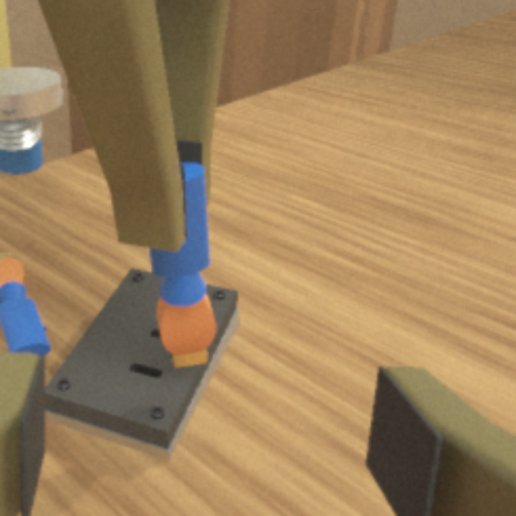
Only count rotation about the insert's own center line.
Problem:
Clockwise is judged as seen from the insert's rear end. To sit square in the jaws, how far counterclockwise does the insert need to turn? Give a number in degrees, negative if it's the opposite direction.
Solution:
-30
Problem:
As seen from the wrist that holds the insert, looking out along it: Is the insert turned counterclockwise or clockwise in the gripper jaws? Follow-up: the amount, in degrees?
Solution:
Counterclockwise, 30 deg
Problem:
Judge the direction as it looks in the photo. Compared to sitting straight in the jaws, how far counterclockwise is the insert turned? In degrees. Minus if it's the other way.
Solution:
+30
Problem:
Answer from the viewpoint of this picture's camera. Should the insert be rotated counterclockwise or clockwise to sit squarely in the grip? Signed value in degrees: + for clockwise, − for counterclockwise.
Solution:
+30
